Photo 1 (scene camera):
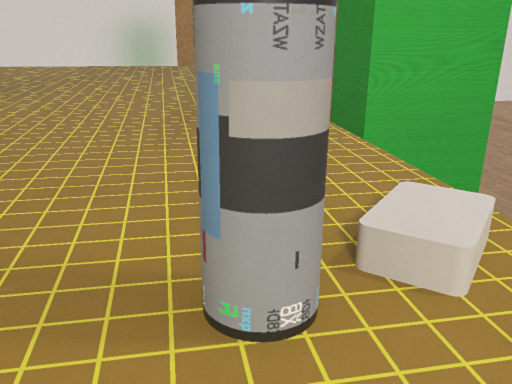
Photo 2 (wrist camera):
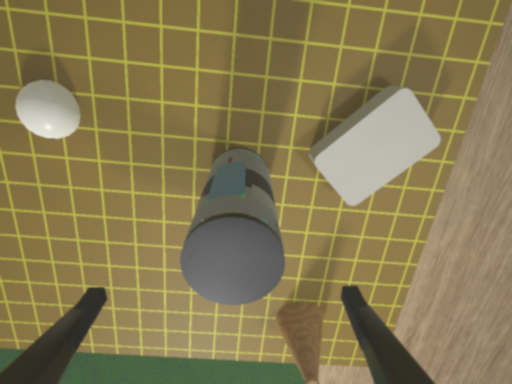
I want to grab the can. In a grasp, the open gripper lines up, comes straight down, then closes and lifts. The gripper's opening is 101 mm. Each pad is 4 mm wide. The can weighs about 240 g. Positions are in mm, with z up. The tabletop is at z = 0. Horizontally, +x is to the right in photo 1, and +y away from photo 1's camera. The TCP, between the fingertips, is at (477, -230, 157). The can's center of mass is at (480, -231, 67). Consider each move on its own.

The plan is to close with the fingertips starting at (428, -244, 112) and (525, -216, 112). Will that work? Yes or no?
Yes

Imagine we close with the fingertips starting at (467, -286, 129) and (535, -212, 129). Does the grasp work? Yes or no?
No

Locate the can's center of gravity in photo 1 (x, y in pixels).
(262, 167)

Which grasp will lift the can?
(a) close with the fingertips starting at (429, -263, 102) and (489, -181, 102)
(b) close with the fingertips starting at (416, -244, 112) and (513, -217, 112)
(b)

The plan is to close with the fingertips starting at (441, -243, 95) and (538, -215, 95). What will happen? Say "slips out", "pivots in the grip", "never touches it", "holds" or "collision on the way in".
holds

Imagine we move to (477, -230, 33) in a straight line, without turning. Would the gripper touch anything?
Yes.

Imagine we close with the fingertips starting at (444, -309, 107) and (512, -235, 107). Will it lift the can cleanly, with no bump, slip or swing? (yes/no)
no

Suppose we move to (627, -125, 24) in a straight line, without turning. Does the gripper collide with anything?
Yes.

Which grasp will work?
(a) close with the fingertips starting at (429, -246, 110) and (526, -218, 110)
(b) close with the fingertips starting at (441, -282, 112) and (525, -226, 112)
(a)
